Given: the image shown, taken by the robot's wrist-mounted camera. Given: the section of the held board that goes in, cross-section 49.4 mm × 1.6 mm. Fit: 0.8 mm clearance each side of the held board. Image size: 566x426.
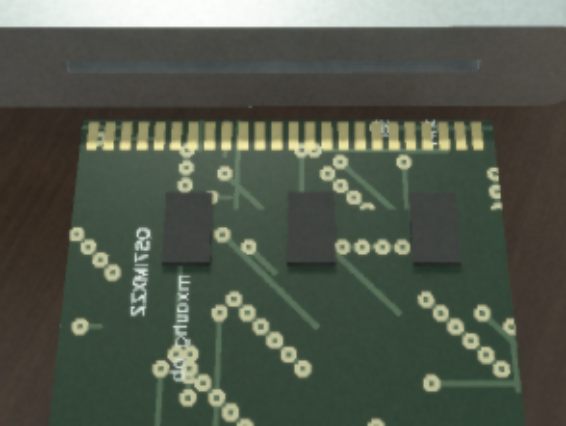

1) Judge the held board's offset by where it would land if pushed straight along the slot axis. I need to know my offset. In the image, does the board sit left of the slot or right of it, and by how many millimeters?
Right of it, 1.7 mm
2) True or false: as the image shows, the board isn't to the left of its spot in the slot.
True
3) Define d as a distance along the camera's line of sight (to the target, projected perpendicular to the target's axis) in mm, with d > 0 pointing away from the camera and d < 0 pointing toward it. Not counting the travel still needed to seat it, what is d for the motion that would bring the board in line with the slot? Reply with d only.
-1.7
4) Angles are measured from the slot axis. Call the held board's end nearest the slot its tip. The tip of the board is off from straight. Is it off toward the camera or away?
away
